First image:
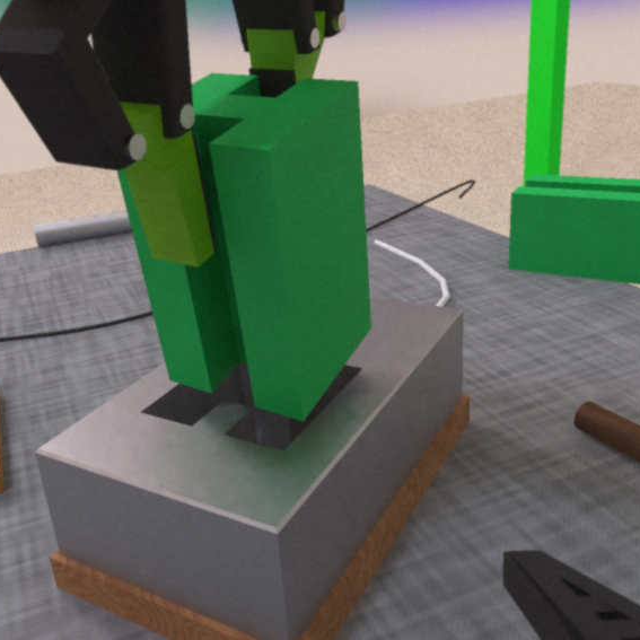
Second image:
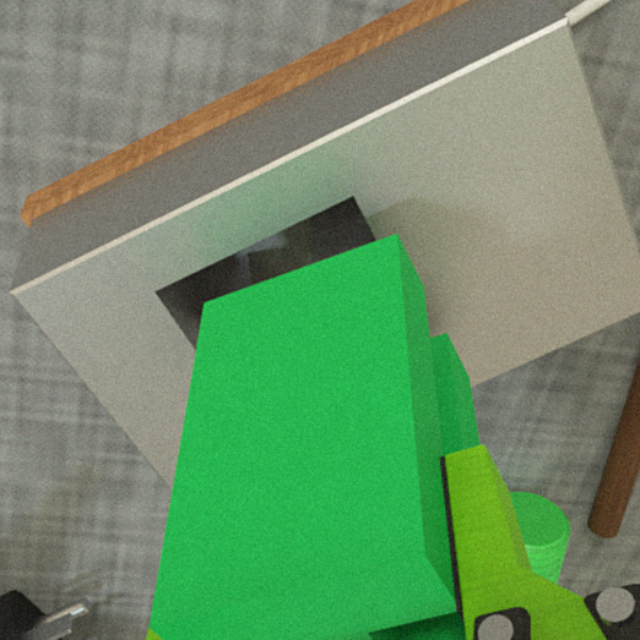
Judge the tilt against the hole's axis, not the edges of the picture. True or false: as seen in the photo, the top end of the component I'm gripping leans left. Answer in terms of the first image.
True
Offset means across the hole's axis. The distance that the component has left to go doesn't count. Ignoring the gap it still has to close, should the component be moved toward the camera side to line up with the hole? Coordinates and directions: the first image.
Yes
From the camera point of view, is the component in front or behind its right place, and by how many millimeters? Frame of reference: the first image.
Behind, 4.4 mm
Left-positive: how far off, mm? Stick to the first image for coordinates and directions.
-6.0 mm
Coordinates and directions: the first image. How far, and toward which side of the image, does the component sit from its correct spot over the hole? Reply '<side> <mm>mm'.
right 6.0mm
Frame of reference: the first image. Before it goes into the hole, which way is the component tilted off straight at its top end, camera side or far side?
Camera side
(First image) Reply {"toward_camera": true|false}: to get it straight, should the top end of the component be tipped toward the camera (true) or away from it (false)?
{"toward_camera": false}
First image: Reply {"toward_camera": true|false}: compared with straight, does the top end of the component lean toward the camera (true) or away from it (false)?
{"toward_camera": true}
